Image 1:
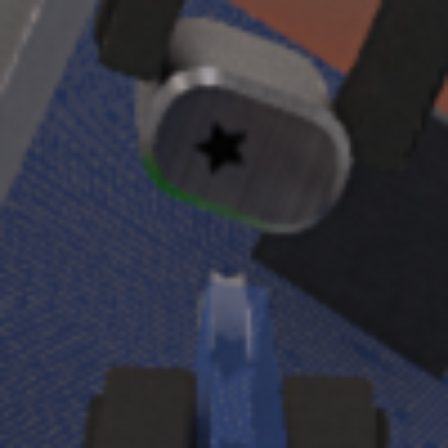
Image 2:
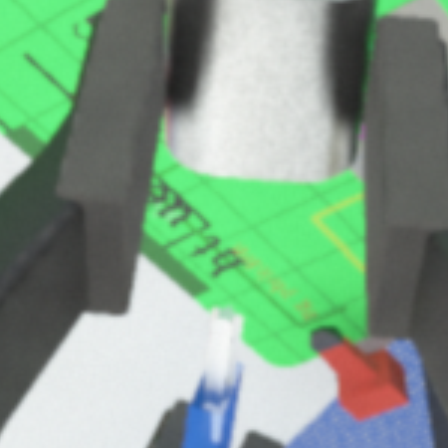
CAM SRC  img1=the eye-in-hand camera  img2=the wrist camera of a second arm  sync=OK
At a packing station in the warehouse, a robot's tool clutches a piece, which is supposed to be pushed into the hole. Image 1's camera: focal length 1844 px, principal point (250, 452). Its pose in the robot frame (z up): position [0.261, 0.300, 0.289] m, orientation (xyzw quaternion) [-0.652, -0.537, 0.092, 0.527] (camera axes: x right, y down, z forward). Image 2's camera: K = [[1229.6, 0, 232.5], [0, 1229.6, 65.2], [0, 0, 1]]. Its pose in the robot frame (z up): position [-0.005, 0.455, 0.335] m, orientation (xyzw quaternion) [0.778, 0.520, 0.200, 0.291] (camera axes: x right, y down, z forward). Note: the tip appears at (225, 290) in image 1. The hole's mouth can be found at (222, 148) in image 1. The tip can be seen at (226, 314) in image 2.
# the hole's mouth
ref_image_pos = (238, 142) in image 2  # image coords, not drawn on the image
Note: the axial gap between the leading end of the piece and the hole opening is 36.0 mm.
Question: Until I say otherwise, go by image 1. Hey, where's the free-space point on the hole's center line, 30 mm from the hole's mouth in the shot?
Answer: (239, 233)
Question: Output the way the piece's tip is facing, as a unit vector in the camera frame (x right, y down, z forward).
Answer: [-0.03, -0.39, 0.92]
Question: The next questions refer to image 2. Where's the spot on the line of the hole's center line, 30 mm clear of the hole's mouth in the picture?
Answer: (228, 306)
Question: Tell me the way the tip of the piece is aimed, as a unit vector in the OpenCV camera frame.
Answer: [0.10, -0.81, -0.58]
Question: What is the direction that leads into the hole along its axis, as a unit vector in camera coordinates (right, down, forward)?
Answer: [0.05, -0.80, -0.60]
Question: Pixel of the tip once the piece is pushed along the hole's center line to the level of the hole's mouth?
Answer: (238, 122)
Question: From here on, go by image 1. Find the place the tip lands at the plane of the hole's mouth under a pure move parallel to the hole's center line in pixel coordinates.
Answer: (207, 180)
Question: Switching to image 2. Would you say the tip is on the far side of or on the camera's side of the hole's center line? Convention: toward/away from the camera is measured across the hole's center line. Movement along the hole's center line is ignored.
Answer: far side
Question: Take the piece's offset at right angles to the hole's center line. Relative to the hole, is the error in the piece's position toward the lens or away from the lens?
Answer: Away from the lens
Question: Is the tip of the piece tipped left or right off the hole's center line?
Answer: right
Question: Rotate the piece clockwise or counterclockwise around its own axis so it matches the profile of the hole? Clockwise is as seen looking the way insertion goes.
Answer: clockwise
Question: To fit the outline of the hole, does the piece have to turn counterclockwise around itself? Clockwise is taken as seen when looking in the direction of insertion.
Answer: no
